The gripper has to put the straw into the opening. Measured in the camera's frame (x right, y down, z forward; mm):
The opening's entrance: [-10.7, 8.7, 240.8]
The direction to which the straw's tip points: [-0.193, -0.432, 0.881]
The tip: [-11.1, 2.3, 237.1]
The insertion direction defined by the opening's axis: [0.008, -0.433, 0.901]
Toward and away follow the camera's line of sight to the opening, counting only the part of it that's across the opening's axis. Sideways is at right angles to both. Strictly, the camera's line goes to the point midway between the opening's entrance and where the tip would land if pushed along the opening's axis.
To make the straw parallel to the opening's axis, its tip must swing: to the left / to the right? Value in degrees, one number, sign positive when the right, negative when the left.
12
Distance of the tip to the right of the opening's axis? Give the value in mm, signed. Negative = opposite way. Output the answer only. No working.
-1.2
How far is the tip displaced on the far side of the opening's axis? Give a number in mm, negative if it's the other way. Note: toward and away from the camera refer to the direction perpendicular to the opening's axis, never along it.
-7.3
